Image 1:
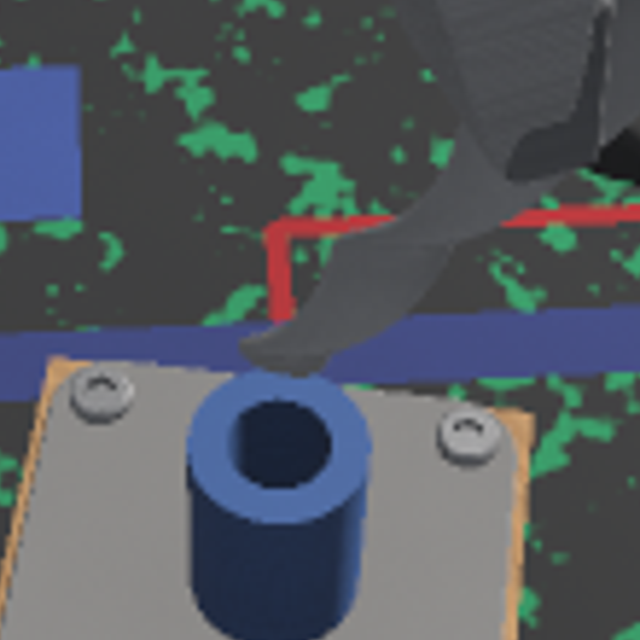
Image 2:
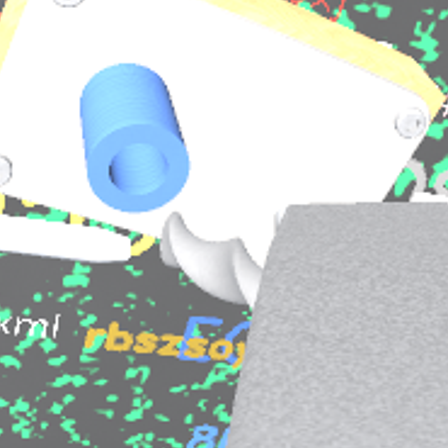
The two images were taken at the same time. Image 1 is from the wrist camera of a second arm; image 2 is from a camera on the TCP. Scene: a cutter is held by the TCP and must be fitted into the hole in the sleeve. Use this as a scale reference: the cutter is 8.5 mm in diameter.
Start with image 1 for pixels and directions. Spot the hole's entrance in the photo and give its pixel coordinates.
(279, 444)
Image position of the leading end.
(281, 355)
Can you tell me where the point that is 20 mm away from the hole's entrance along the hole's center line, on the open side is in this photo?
(283, 319)
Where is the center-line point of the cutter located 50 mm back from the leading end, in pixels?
(595, 73)
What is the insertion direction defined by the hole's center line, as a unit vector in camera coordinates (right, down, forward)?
[-0.02, 0.61, 0.79]
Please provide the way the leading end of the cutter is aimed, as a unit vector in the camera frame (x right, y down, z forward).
[-0.45, 0.44, 0.78]
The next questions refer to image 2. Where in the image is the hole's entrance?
(138, 169)
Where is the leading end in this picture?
(172, 238)
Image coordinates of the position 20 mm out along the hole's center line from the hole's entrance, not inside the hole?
(152, 237)
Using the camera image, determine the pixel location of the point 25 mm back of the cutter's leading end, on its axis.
(245, 276)
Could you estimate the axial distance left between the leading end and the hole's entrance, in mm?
19.1 mm
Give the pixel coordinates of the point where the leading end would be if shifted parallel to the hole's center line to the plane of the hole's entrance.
(156, 173)
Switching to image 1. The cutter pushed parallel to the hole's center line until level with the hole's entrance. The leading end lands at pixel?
(277, 473)
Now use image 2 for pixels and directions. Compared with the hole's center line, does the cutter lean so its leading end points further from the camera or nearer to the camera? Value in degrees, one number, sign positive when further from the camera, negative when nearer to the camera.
+19.4
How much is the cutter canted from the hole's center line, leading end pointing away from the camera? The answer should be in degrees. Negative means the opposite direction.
+19.4
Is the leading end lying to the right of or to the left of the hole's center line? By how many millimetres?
Right, 2.8 mm
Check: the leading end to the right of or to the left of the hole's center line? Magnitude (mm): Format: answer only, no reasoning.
Right, 2.8 mm
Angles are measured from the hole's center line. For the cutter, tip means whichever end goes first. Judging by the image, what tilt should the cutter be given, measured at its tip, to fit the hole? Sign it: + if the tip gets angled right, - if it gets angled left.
18.3°
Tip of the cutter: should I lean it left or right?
Right.
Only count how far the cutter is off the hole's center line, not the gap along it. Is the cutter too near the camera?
No
